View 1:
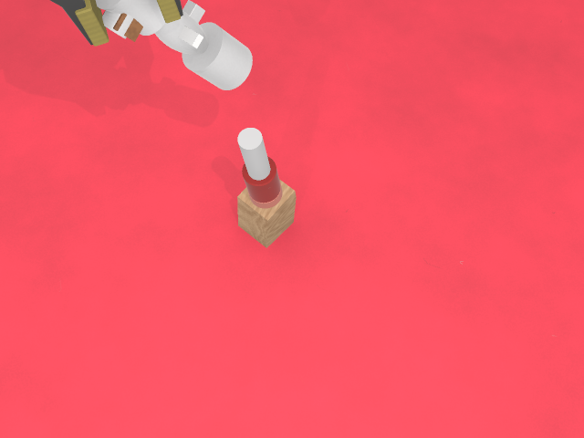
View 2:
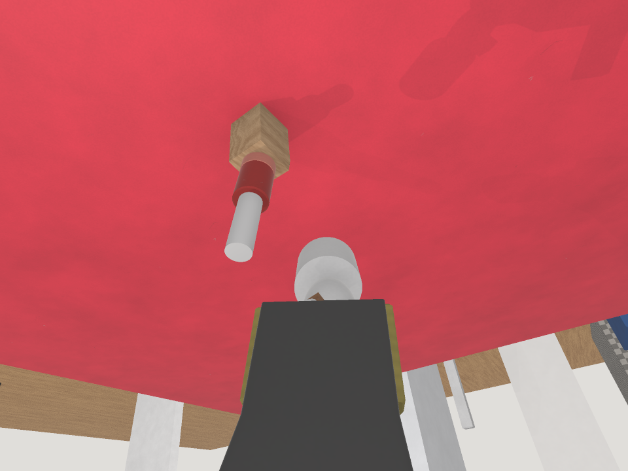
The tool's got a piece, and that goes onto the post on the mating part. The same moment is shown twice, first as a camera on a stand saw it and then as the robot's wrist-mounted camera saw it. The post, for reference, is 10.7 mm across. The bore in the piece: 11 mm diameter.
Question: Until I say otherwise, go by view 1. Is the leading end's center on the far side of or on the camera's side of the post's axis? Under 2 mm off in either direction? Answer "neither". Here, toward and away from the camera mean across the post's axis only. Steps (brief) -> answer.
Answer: View 1: leading end at (232, 67), post at (249, 138)
View 2: leading end at (326, 264), post at (238, 252)
Let g be the gap along the axis, d the offset away from view 1's camera, and s the offset to the right in view 1
s ≈ 1.4 mm
In view 1 it looks 31.6 mm out along the axis: 0.5 g + 0.87 d = 31.6
In view 2 it looks -2.6 mm out along the axis: 0.74 g - 0.22 d + 0.63 s = -2.6
Solving: g = 5.2 mm, d = 33.3 mm
Answer: far side
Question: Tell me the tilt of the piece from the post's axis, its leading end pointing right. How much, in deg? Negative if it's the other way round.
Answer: 28
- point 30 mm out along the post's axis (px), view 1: (238, 101)
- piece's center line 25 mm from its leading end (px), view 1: (195, 42)
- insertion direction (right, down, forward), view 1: [0.08, 0.37, 0.92]
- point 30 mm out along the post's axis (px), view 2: (222, 319)
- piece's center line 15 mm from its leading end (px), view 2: (327, 280)
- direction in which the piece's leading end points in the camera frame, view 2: [0.02, -0.27, 0.96]
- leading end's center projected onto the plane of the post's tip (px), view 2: (326, 254)
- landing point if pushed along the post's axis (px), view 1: (234, 74)
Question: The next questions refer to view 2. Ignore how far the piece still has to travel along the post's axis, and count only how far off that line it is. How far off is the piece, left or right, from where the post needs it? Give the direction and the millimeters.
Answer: 33.1 mm right
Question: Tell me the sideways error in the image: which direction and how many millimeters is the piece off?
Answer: Right, 33.1 mm
